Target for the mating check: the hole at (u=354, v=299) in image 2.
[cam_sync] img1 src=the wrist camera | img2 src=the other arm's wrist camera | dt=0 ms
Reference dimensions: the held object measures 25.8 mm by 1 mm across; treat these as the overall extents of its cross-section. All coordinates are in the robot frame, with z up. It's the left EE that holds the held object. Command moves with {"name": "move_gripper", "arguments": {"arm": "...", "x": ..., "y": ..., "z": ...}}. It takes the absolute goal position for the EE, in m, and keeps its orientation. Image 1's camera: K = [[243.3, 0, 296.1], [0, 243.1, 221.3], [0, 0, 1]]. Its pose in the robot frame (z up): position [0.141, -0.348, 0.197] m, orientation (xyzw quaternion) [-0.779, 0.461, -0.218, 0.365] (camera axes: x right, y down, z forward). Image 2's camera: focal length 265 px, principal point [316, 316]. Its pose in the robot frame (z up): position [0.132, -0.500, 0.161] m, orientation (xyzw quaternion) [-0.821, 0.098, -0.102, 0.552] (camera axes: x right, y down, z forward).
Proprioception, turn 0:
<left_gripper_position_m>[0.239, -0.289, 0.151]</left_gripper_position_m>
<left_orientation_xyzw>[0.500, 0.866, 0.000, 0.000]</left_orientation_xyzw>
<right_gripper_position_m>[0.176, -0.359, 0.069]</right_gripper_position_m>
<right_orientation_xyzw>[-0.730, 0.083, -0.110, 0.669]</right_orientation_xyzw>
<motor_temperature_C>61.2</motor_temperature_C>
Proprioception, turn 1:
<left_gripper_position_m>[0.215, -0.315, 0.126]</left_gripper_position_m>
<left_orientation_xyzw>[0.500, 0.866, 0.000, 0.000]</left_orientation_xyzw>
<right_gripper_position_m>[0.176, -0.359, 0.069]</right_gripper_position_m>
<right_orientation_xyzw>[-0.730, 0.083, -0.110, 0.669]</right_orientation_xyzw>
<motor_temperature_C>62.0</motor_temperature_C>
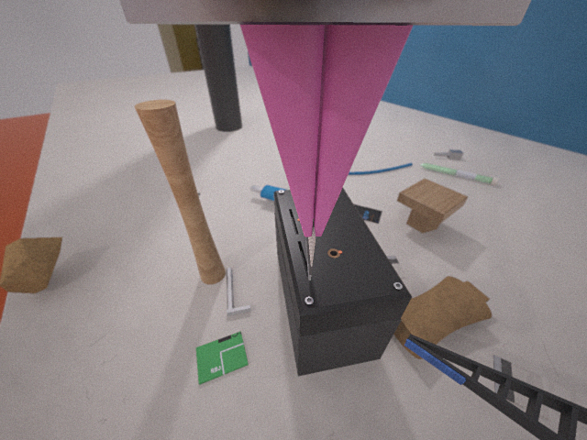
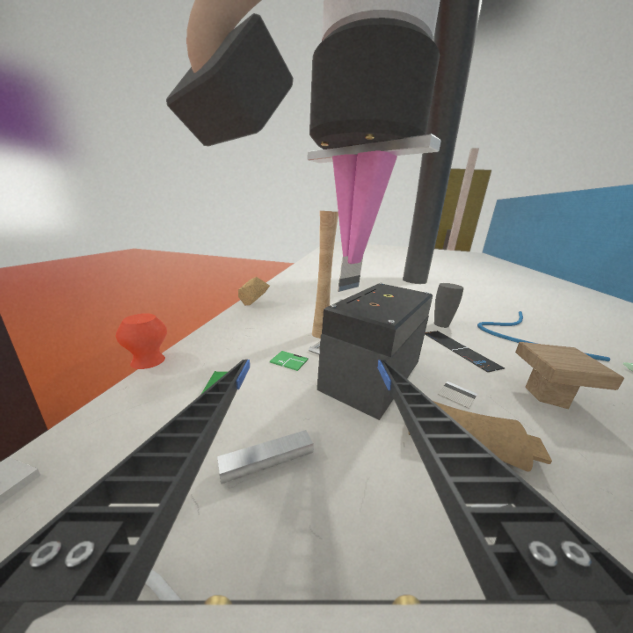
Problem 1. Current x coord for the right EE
0.176
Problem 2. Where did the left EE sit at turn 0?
[0.239, -0.289, 0.151]
